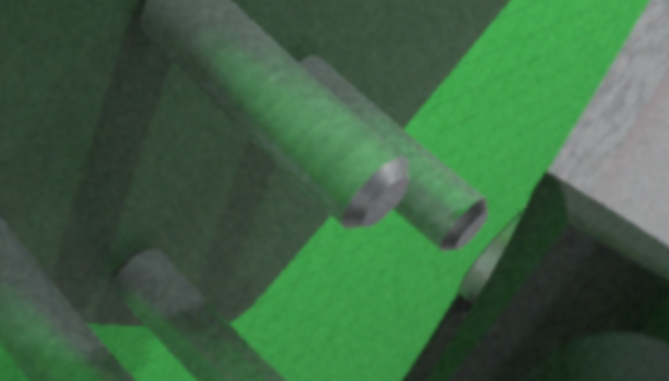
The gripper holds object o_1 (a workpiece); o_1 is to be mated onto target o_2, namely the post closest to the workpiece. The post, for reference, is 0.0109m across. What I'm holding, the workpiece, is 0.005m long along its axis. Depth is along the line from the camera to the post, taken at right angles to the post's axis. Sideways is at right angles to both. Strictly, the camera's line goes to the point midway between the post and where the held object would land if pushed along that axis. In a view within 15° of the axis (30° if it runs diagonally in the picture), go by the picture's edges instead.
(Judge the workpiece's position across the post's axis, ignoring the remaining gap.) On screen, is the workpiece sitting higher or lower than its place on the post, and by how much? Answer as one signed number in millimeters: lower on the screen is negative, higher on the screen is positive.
+1 mm

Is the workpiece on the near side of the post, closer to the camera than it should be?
No

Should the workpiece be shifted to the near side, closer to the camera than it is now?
Yes

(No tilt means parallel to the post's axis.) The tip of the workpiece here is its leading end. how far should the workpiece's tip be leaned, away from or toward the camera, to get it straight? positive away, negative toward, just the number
+2°
